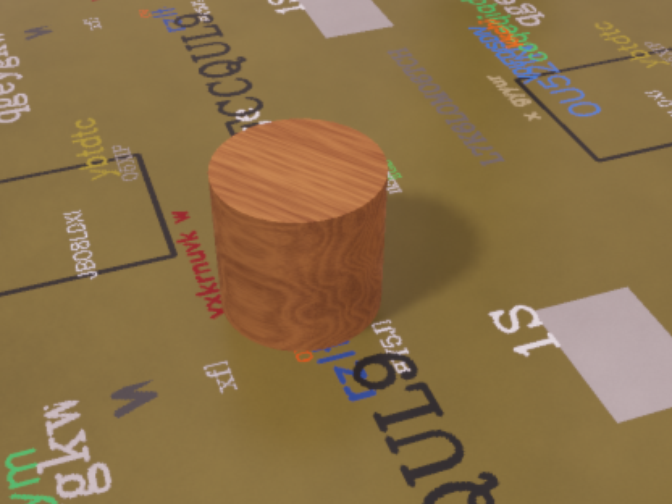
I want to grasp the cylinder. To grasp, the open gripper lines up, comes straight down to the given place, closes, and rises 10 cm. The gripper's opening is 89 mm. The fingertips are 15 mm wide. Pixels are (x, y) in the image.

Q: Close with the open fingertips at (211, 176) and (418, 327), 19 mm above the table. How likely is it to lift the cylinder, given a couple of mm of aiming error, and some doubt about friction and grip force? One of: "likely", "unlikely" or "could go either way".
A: likely
